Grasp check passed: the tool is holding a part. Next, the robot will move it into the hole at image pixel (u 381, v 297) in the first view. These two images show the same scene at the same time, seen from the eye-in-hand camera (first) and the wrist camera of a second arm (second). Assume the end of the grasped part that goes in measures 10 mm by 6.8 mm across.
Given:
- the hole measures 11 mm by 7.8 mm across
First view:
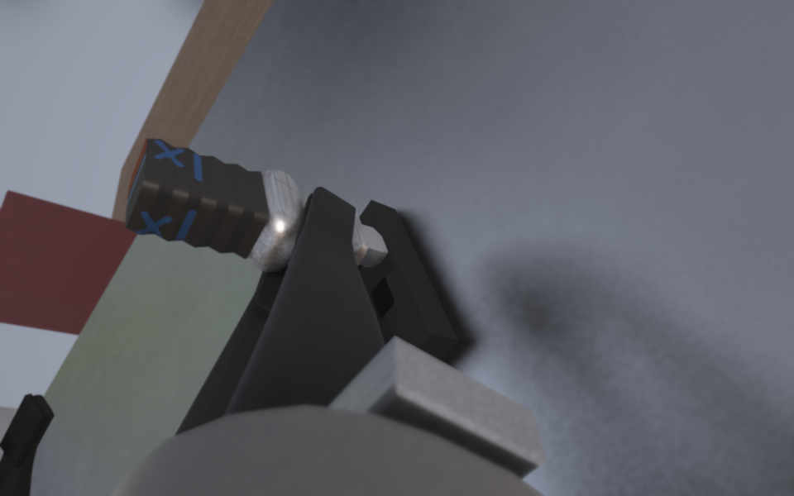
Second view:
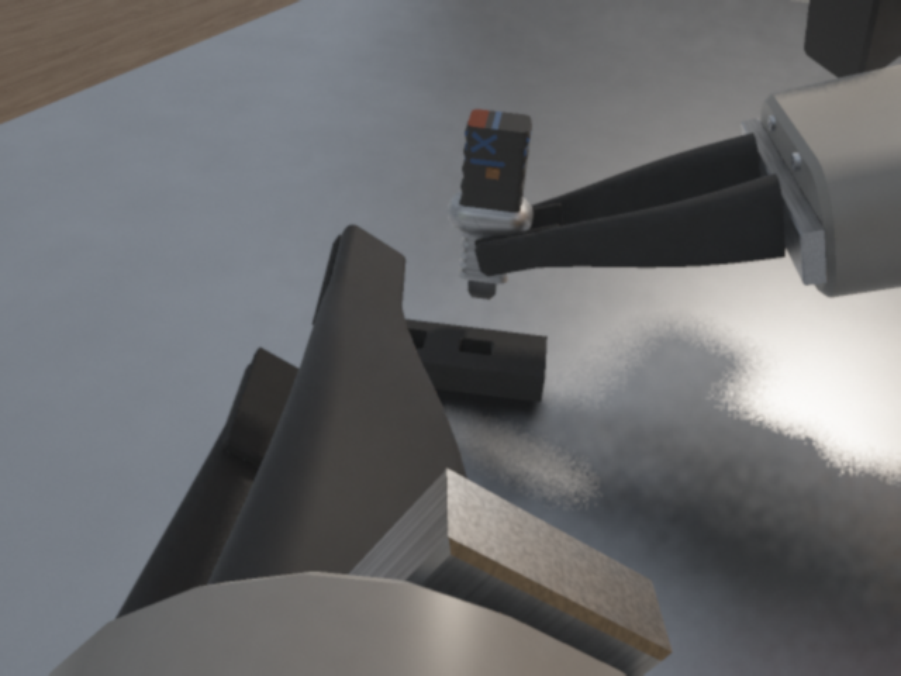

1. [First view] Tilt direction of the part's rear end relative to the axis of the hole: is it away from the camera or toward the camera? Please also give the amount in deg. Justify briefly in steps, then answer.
Tip at (380, 249)
50 mm back along its center line: (197, 198)
If it were straight, that would be at (201, 190)
The difference has a component of 1.5 px away from the camera
At about 1.15 px/mm, that's 1.5 / 1.15 = 1.3 mm
Its rear end leans asin(1.3 / 50) = 1° that way, so its tip points toward the camera
So: Away, 1 deg
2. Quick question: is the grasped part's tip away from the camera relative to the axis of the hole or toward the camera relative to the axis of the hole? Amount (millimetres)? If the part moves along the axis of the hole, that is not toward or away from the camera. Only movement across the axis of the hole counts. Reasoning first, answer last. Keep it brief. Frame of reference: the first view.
The first view: tip at (380, 249), hole at (381, 297)
The second view: tip at (481, 294), hole at (476, 346)
Let g be the gap along the axis, d the offset away from the first view's camera, and s the offset downward in the first view
s ≈ -13.0 mm
In the first view it looks 3.8 mm out along the axis: 0.83 g + 0.56 d + 0.03 s = 3.8
In the second view it looks 17.8 mm out along the axis: 0.81 g - 0.31 d - 0.49 s = 17.8
Solving: g = 10.8 mm, d = -8.6 mm
So: Toward, 8.6 mm
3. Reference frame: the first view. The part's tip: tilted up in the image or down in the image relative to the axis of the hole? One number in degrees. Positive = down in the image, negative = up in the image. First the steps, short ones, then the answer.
Tip at (380, 249)
50 mm back along its center line: (197, 198)
If it were straight, that would be at (201, 190)
The difference has a component of 9.2 px down in the image
At about 4.45 px/mm, that's 9.2 / 4.45 = 2.1 mm
Its rear end leans asin(2.1 / 50) = 2° that way, so its tip points up in the image
So: -2
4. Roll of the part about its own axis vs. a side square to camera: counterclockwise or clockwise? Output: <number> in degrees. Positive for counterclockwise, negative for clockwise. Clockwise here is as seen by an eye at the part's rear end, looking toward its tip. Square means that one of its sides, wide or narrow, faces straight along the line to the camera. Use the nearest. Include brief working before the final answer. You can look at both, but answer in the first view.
Across its tip, its midline runs from (376, 255) to (384, 243)
Square to the camera, that would run from (378, 258) to (382, 241)
So it's rolled about 35° clockwise
So: -35
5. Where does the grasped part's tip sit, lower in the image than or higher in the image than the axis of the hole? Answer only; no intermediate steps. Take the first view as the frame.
Higher
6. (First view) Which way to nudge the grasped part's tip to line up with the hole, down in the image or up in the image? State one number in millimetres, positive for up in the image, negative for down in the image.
-13.0
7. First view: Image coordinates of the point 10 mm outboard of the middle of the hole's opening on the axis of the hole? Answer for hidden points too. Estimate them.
(354, 290)
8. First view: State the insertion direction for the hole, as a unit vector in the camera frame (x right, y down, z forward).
[0.78, 0.27, 0.56]
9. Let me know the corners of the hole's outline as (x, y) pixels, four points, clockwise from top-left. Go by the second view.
(461, 337), (493, 341), (491, 355), (458, 350)
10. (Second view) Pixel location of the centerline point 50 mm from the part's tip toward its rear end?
(495, 161)
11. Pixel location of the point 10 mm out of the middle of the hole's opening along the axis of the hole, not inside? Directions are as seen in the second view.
(478, 321)
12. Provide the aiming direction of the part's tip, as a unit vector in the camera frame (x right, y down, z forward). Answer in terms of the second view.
[-0.06, 0.79, 0.61]
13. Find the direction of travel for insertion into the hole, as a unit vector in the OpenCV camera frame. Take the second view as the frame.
[-0.06, 0.82, 0.57]
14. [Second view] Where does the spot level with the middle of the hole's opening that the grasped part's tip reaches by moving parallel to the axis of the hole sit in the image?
(479, 320)
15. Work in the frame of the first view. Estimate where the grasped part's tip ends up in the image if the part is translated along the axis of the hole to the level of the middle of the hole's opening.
(410, 259)
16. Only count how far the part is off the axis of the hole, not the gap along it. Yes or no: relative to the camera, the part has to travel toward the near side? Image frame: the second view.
Yes
